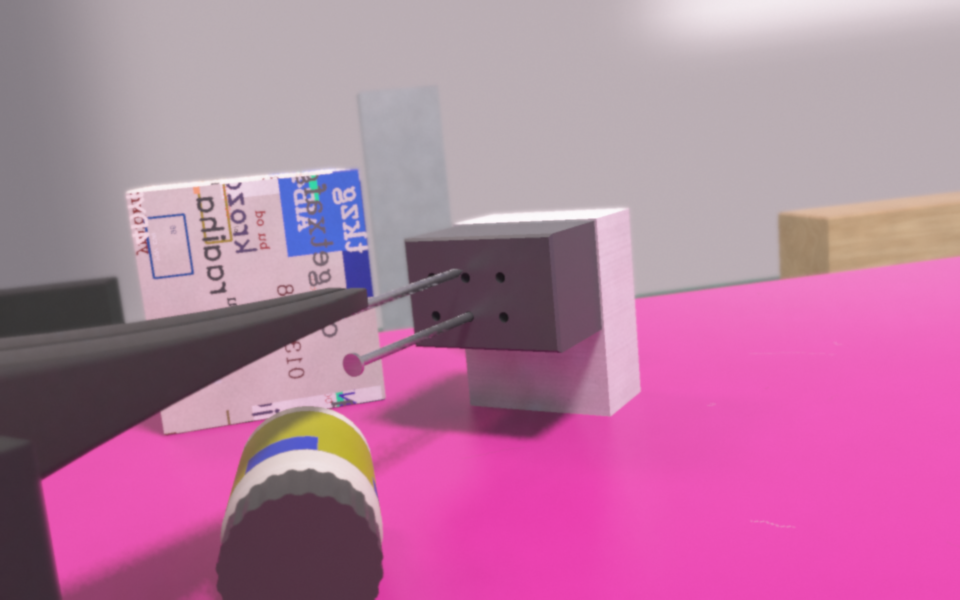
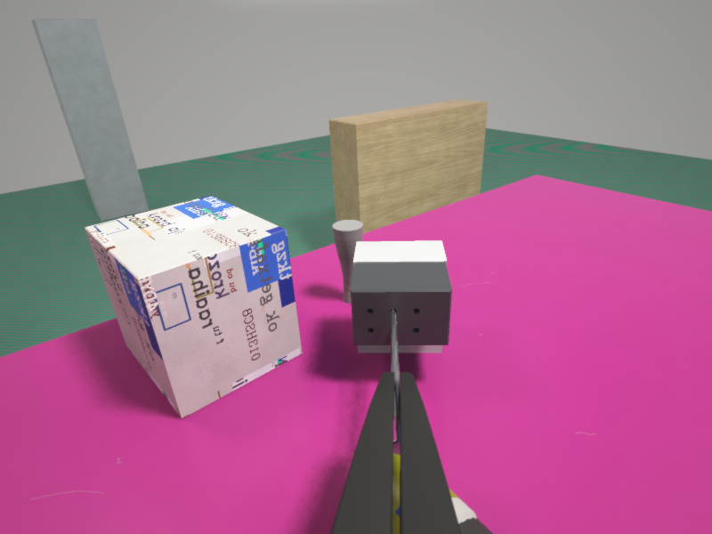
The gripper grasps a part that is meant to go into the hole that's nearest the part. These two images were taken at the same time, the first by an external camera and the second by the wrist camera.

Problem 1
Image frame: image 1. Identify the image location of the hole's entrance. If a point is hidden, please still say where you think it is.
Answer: (465, 277)
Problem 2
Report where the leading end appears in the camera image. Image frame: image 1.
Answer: (462, 270)
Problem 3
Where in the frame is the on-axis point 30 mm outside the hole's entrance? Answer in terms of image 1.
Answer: (404, 298)
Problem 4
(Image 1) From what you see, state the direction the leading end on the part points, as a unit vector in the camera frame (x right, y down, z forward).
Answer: [0.47, -0.20, 0.86]
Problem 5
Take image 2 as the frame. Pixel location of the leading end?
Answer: (392, 308)
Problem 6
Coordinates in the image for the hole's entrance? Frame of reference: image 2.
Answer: (393, 311)
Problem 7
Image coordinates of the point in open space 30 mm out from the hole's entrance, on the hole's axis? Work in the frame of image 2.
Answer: (393, 350)
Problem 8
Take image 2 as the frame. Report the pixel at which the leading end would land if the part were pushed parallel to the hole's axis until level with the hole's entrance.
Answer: (392, 307)
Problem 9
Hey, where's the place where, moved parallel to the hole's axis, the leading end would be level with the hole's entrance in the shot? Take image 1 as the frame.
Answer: (464, 270)
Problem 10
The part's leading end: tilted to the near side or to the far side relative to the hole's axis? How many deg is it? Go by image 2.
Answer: near side, 1°
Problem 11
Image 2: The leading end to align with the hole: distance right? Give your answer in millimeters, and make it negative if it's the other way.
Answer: 0
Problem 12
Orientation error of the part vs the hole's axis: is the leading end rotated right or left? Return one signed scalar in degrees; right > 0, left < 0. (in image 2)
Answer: -1
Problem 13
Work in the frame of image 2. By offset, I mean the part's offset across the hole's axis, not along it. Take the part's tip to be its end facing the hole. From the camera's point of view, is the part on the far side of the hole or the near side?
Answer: The near side
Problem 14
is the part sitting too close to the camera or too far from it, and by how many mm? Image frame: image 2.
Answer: too close to the camera, 2 mm
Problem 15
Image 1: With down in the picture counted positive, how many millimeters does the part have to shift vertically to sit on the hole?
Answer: 2 mm
